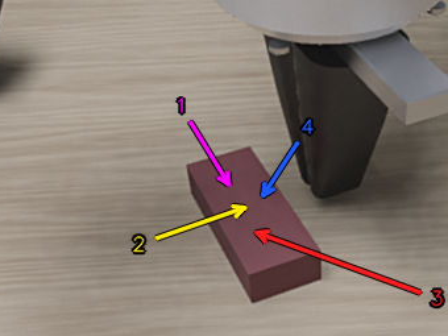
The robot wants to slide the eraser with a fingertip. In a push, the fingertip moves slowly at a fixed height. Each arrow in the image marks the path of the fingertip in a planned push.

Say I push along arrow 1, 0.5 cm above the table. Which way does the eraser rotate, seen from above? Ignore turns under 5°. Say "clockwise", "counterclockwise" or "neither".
neither
